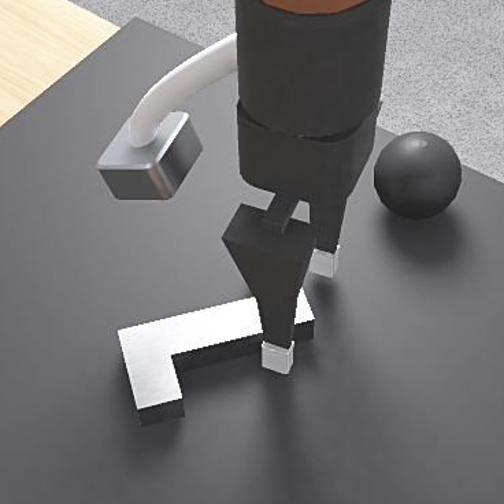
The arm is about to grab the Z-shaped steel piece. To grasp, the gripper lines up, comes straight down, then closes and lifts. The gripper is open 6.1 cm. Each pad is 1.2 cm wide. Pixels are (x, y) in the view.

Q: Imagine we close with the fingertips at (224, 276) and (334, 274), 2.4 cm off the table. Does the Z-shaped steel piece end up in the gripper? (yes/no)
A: no
